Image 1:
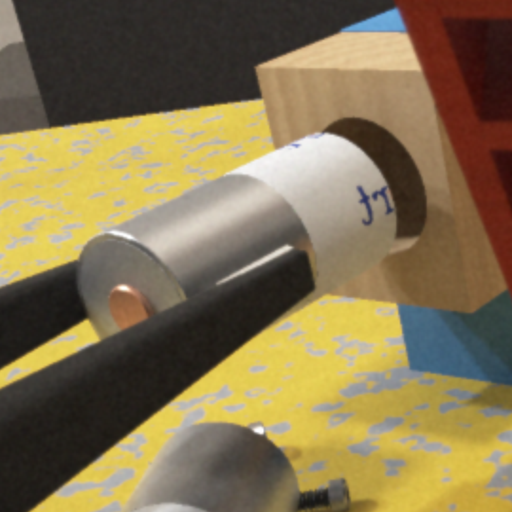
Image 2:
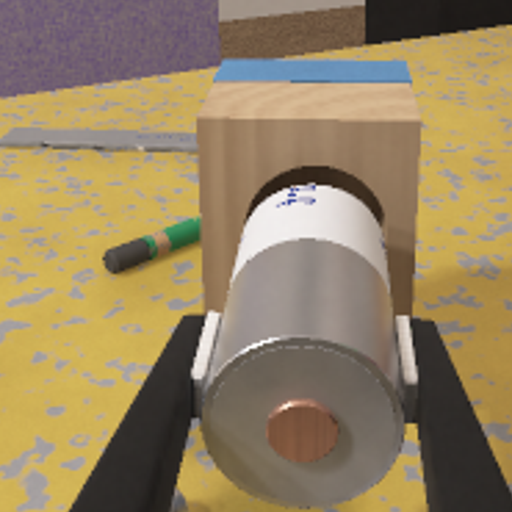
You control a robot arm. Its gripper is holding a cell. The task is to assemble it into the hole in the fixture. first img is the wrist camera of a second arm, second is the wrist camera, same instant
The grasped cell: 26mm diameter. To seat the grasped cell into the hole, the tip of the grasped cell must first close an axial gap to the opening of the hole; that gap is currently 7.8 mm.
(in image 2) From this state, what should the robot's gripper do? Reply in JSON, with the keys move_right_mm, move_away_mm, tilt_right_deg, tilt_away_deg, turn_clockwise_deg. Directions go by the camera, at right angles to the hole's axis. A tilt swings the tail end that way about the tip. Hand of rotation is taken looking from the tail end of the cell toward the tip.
{"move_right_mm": 0.3, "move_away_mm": -0.1, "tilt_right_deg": 0, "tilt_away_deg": 0, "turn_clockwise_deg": 0}
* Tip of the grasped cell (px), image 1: x=340, y=202
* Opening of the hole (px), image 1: x=368, y=187
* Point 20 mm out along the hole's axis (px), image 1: x=296, y=225
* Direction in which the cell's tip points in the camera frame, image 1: [0.51, -0.44, 0.74]
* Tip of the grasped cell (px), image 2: x=312, y=250
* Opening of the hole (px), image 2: x=315, y=232
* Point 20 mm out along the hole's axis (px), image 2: x=312, y=282
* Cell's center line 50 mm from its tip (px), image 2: x=302, y=427
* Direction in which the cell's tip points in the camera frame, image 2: [0.04, -0.32, 0.95]
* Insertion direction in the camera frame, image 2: [0.04, -0.32, 0.95]
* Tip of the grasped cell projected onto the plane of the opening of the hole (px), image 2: x=313, y=232
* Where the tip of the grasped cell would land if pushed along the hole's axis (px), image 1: x=367, y=187
